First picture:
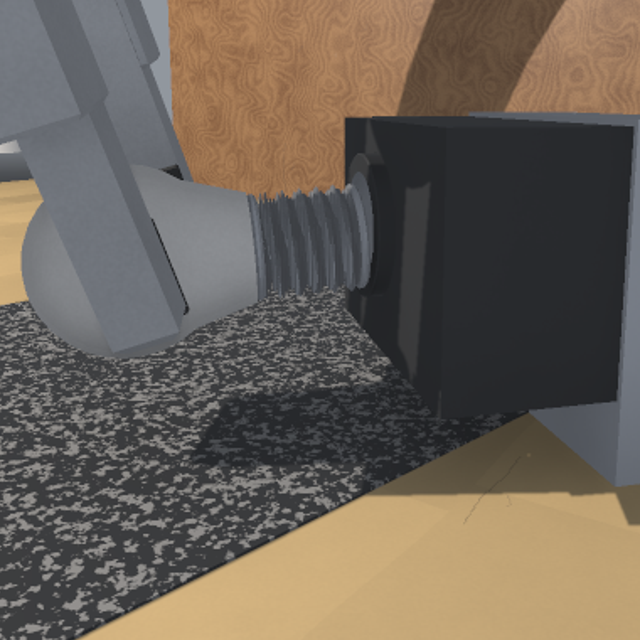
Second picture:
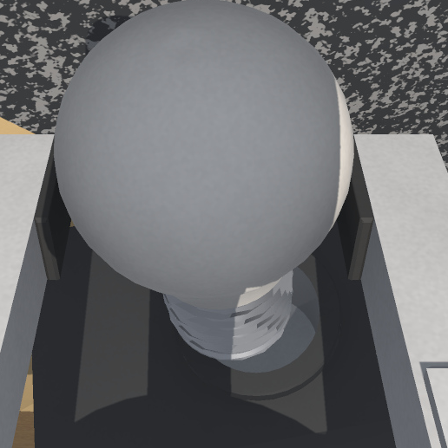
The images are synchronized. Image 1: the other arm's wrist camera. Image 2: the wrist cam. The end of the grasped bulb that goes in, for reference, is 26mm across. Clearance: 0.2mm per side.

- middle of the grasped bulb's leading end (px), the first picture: (359, 236)
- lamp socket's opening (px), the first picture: (359, 225)
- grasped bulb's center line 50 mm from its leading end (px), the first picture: (144, 258)
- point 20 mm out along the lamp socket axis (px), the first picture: (278, 228)
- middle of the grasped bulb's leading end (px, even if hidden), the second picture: (231, 304)
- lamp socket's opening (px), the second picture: (255, 310)
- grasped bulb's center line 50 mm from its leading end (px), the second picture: (206, 166)
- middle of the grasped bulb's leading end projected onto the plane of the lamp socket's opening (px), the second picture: (231, 306)
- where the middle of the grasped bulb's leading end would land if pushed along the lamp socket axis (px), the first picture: (364, 235)
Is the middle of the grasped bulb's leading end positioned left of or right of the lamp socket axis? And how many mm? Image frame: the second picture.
left, 4.8 mm
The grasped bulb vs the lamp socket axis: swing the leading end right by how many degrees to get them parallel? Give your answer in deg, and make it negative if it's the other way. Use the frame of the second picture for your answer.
2
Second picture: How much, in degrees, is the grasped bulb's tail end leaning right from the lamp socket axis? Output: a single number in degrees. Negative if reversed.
2
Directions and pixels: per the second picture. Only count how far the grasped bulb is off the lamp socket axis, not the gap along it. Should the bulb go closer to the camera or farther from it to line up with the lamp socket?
Closer
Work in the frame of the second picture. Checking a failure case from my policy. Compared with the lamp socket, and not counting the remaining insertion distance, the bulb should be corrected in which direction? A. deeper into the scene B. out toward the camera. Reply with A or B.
B
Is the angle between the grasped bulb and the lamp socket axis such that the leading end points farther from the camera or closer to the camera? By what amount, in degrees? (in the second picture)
closer, 4°
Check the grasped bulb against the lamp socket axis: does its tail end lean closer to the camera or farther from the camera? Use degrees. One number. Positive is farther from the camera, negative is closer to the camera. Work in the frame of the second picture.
4
